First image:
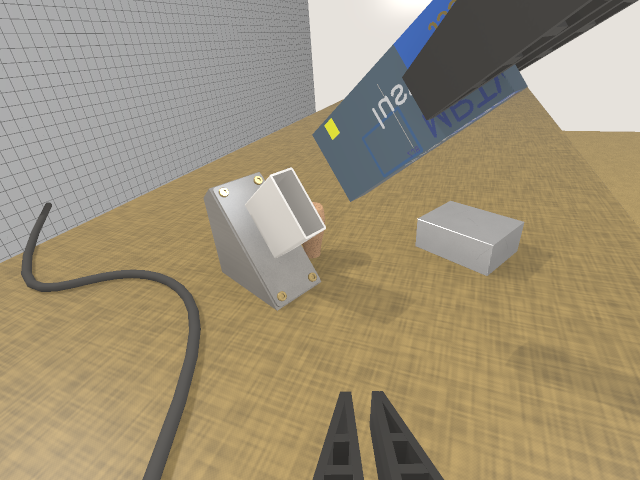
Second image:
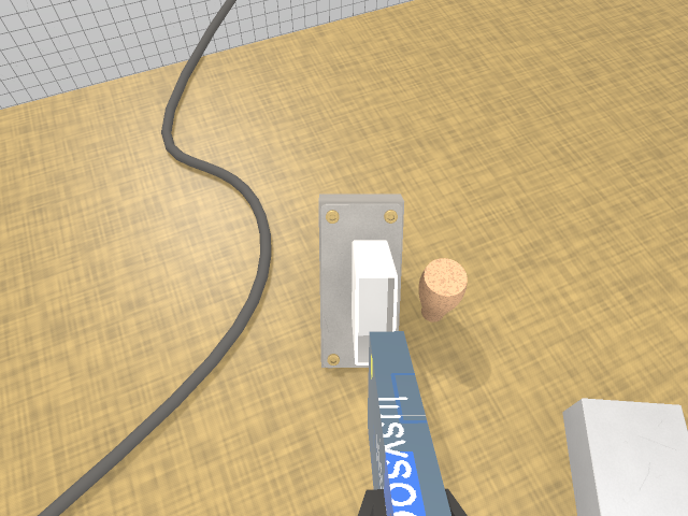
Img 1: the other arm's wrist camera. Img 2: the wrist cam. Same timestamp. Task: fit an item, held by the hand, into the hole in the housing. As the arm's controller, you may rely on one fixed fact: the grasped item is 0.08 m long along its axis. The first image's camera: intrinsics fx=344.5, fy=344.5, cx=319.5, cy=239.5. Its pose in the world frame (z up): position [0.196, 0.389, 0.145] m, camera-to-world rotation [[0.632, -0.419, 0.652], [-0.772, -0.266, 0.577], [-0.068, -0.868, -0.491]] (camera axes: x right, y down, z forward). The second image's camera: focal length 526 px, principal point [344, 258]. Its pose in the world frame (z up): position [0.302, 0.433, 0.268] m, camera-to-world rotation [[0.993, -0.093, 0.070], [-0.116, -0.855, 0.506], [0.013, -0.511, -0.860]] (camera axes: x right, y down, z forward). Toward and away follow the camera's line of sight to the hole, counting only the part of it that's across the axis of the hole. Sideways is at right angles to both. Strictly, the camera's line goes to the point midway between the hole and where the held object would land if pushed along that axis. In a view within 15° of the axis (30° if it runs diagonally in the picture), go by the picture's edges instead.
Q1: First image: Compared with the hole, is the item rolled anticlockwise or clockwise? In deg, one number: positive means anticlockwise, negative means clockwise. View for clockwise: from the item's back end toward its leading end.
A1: 0

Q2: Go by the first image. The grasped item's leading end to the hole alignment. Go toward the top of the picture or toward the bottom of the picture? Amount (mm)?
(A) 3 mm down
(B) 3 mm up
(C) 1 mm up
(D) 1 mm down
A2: D

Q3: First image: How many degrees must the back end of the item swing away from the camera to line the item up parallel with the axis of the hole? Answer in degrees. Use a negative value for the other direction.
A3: 0

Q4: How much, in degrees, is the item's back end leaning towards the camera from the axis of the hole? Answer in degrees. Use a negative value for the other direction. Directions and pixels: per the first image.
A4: 0
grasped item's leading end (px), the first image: [338, 165]
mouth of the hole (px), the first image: [298, 202]
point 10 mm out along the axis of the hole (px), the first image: [307, 195]
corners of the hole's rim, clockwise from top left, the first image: [272, 176], [291, 169], [324, 227], [306, 236]
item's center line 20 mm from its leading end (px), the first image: [364, 143]
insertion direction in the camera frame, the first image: [-0.51, 0.30, 0.81]
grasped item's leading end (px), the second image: [384, 378]
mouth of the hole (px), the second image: [375, 321]
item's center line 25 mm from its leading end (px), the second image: [392, 427]
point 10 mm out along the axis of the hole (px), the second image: [377, 333]
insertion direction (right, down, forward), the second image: [-0.02, -0.35, 0.93]
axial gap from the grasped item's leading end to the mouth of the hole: 43 mm
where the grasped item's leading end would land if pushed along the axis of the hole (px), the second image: [375, 319]
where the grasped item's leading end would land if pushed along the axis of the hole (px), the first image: [297, 200]
